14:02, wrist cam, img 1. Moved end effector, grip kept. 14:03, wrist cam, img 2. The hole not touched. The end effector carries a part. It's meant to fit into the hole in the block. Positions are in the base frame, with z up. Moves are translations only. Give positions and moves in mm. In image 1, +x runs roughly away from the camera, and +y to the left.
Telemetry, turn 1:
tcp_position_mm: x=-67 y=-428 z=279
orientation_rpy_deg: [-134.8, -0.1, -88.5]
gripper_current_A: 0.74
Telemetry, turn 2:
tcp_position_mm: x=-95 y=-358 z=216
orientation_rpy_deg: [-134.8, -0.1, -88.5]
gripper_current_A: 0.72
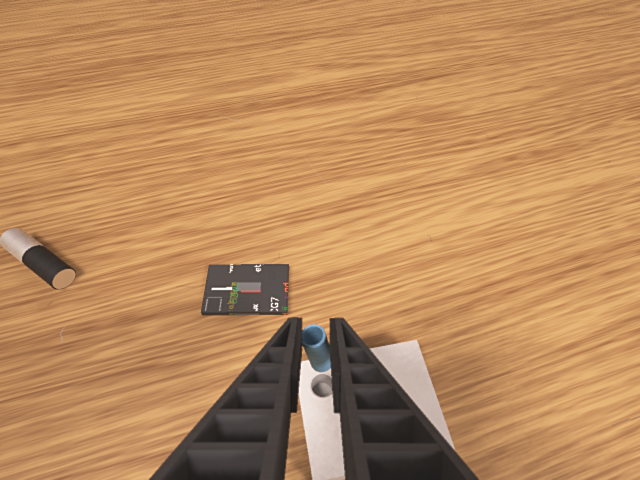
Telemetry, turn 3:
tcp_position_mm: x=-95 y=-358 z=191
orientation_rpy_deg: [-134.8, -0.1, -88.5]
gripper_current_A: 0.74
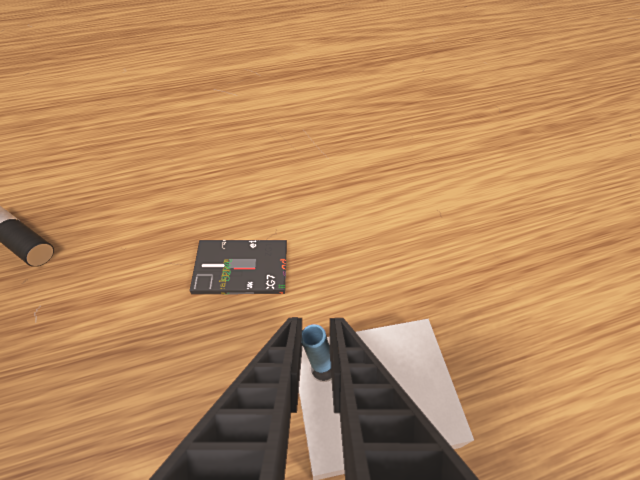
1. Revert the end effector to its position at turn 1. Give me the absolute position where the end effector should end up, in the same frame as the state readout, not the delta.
x=-67 y=-428 z=279
